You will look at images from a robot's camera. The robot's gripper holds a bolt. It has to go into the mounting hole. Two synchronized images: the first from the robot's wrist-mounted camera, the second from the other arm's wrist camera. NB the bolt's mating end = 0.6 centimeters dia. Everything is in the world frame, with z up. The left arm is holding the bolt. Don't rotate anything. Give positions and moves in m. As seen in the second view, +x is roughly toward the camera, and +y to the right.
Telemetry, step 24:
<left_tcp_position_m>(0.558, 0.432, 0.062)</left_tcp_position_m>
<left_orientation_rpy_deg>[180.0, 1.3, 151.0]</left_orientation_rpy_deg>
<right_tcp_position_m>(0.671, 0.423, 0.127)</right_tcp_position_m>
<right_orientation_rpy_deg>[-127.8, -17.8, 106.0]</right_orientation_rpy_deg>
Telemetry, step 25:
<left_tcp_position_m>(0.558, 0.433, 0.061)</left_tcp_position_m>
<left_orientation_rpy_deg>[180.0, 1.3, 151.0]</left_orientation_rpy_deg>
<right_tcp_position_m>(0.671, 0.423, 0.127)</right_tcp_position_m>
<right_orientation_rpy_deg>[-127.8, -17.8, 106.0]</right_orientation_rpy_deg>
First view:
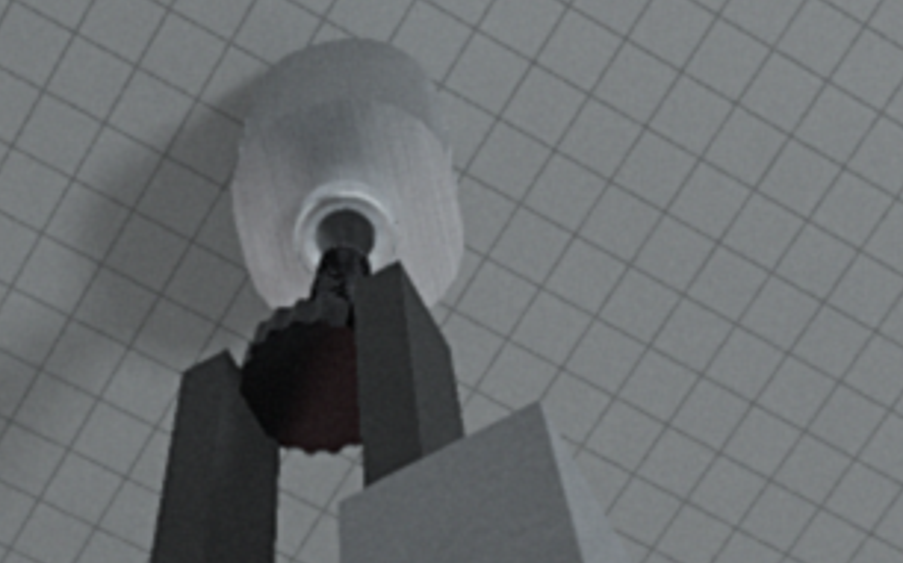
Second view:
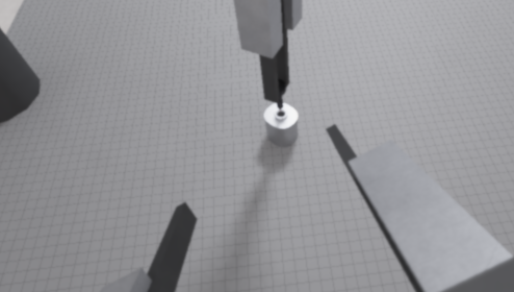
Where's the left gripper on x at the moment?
0.558 m

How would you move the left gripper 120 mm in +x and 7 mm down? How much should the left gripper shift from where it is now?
(0.120, 0.000, -0.007)
